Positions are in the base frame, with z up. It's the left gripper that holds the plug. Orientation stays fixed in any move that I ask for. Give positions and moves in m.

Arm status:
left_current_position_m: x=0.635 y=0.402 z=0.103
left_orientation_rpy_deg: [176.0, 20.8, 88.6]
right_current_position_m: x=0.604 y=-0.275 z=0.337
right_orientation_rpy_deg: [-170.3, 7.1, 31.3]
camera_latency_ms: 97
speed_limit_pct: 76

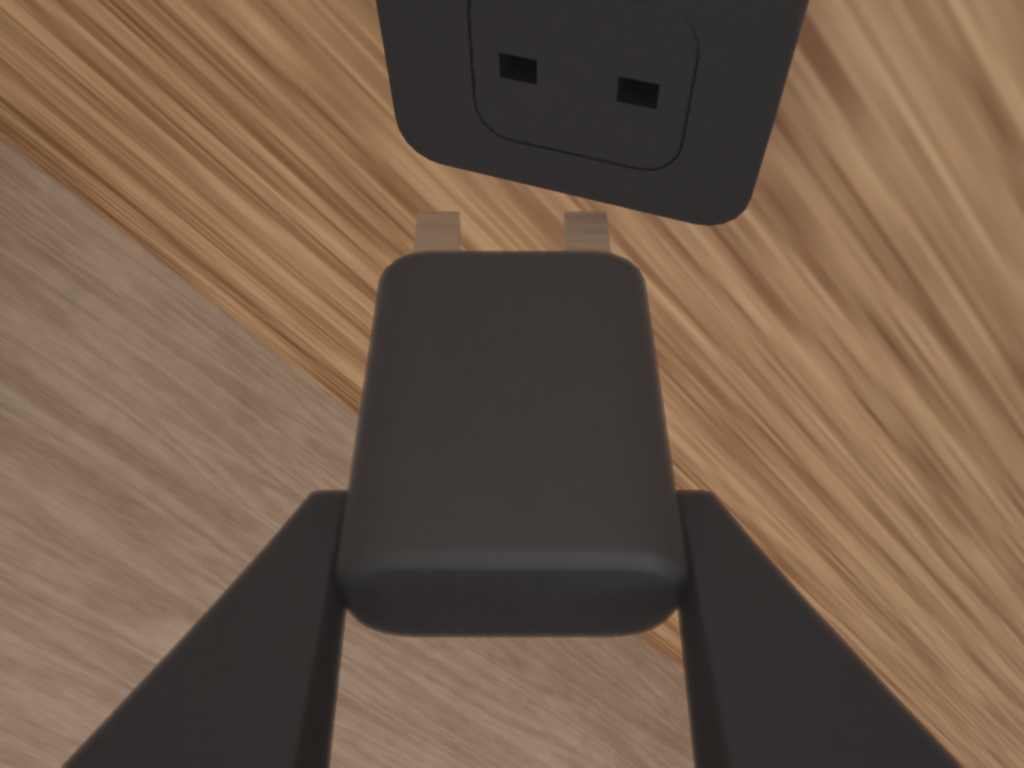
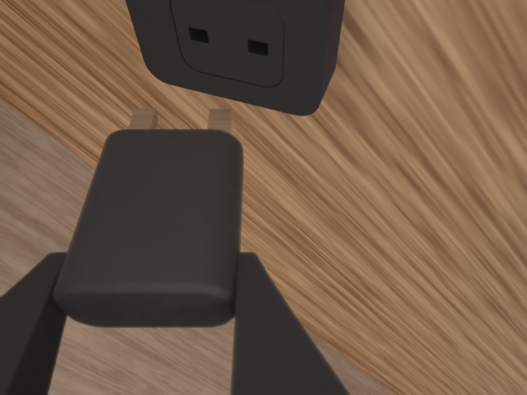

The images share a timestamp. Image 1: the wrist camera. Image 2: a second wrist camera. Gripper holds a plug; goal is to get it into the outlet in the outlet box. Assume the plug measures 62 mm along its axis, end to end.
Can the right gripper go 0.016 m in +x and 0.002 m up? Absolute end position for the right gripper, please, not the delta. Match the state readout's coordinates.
x=0.620 y=-0.275 z=0.339
